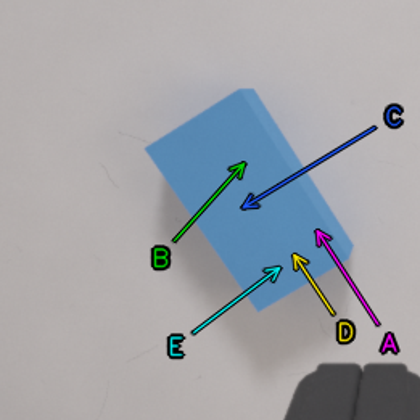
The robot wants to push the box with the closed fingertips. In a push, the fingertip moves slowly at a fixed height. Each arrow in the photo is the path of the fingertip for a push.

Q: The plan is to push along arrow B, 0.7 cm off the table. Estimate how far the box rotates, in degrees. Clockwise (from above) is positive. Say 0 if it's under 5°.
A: 34
